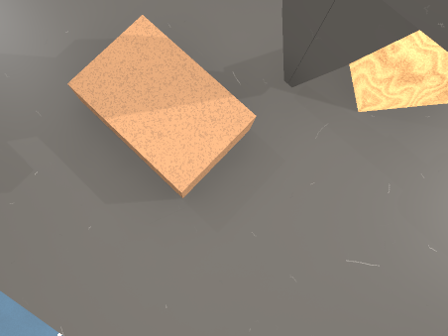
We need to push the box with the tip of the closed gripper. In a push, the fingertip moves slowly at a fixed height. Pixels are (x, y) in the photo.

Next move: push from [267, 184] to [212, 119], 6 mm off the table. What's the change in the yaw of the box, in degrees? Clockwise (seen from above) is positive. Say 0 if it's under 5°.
-9
